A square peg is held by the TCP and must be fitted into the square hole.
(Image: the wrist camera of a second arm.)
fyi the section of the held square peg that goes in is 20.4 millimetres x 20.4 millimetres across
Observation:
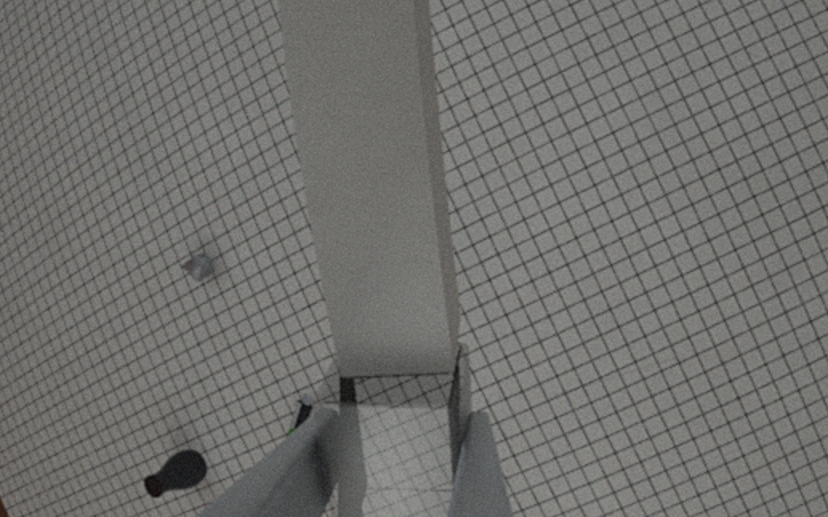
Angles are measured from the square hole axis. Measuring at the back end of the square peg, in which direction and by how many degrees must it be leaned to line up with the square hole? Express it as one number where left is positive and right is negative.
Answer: -4°

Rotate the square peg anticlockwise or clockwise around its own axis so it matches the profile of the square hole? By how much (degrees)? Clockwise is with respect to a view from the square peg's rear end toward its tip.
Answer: Clockwise, 1 deg

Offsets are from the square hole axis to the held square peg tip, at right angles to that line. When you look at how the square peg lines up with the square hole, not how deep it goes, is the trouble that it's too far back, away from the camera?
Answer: Yes

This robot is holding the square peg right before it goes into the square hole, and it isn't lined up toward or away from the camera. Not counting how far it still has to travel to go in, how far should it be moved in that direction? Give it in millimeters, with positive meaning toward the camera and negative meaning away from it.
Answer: +5.7 mm

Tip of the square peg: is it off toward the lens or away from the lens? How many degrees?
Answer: Away from the lens, 5°

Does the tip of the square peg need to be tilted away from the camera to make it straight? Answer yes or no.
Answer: no

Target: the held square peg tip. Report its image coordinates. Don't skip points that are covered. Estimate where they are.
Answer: (404, 350)

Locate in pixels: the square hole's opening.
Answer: (394, 372)

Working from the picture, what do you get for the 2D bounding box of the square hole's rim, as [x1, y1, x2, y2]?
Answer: [324, 346, 458, 402]

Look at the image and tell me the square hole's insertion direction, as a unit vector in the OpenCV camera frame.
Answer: [-0.01, 0.95, 0.30]

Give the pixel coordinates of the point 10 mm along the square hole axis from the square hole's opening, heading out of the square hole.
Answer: (390, 321)

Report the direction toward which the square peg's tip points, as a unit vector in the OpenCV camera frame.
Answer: [0.05, 0.92, 0.39]

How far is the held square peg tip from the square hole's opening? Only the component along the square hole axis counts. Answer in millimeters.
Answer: 1.6 mm

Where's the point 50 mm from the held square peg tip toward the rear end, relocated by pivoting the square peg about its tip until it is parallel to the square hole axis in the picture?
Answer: (389, 79)

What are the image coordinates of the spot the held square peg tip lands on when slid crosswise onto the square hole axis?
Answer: (394, 364)
